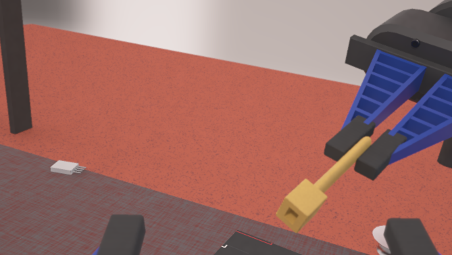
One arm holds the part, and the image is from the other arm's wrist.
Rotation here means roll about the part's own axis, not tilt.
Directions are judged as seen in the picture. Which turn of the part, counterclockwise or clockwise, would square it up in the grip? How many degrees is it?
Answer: counterclockwise, 15 degrees
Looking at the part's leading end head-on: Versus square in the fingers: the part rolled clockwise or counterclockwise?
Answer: clockwise
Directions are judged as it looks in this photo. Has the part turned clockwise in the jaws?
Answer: yes
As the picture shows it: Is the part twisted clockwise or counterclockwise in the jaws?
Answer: clockwise
